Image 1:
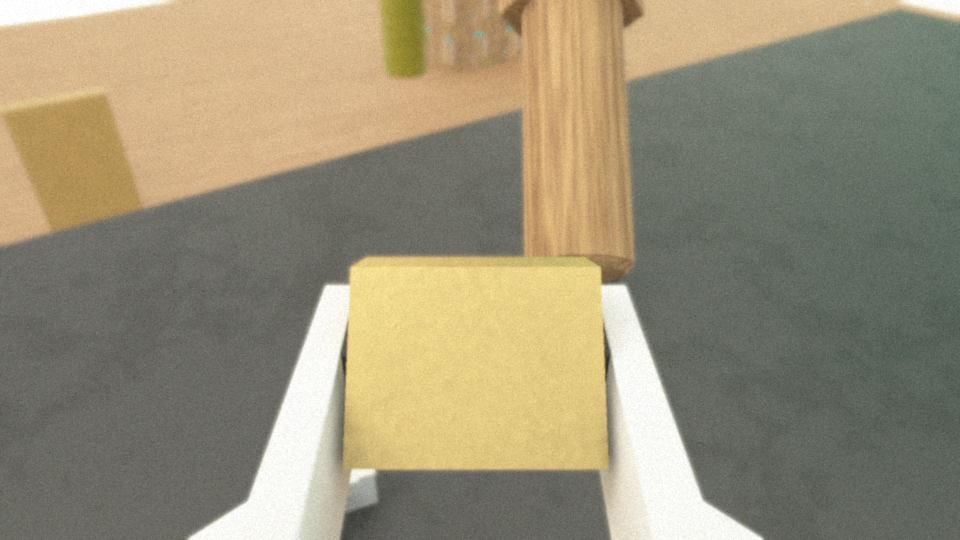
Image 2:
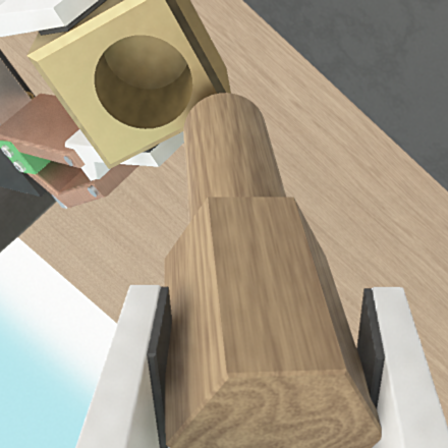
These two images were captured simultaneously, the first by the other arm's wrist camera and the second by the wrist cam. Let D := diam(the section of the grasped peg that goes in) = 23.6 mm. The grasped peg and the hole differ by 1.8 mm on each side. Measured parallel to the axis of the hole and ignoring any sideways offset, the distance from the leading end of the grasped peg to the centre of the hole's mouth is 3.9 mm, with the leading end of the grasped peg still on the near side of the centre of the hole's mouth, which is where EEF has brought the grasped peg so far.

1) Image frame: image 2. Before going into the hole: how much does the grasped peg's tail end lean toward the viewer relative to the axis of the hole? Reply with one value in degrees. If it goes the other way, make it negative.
0

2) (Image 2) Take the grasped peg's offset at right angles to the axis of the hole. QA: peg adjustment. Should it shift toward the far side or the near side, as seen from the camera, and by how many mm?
Near side, 12.4 mm

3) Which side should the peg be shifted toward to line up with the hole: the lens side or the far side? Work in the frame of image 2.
the lens side

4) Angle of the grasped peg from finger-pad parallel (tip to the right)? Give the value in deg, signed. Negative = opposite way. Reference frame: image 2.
-7
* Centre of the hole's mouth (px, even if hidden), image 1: [481, 281]
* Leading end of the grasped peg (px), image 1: [579, 275]
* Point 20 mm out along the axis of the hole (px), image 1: [481, 183]
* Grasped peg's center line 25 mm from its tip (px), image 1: [576, 166]
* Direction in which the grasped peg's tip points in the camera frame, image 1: [-0.01, 0.98, -0.22]
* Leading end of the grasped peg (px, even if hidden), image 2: [224, 129]
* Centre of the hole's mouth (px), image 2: [143, 84]
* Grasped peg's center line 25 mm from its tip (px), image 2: [231, 171]
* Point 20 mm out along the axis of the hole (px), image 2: [141, 113]
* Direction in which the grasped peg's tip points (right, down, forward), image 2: [-0.10, -0.60, 0.80]
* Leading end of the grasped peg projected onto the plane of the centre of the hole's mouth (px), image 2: [223, 123]
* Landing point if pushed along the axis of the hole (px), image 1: [579, 293]

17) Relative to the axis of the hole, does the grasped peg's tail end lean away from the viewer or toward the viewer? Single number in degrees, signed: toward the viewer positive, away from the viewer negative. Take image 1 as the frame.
-1

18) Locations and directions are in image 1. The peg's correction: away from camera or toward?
Toward the camera.

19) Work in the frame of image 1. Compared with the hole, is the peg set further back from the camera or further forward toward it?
Further back
